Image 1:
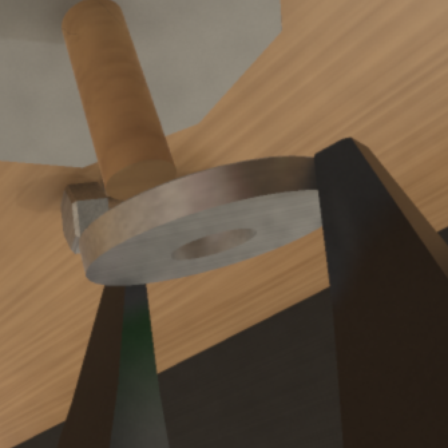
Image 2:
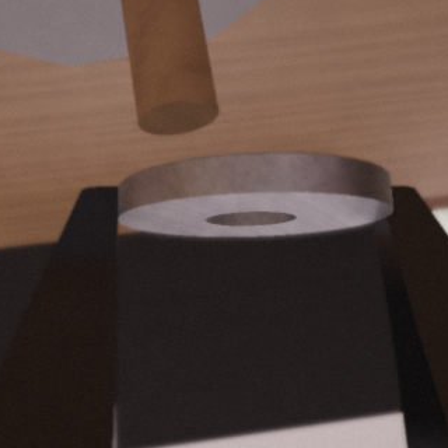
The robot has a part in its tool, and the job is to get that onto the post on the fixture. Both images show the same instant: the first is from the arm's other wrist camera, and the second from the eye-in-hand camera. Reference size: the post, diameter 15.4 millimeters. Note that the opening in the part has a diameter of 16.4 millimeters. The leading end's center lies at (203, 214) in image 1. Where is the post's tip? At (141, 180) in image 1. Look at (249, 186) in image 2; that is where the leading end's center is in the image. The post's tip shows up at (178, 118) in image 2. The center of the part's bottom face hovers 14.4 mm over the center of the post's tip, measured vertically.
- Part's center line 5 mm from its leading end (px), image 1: (211, 239)
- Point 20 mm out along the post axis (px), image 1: (167, 266)
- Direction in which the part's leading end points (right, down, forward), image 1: [-0.24, -0.92, 0.30]
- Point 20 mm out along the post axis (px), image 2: (195, 220)
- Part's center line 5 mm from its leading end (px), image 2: (250, 213)
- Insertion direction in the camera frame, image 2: [-0.13, -0.95, 0.29]
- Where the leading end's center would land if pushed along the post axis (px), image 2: (235, 115)
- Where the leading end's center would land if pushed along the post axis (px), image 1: (181, 152)
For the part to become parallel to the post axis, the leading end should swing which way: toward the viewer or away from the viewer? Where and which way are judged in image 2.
Away
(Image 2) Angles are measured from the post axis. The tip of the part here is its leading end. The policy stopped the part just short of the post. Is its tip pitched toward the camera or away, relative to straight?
Its tip is pitched toward the camera.
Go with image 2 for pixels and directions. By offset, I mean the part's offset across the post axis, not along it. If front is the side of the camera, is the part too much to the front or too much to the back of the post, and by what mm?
Too much to the back, 3.7 mm.
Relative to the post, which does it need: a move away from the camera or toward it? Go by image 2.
toward
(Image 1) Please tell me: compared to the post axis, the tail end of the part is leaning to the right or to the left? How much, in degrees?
2 degrees left
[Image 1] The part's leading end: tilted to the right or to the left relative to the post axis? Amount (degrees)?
2 degrees right
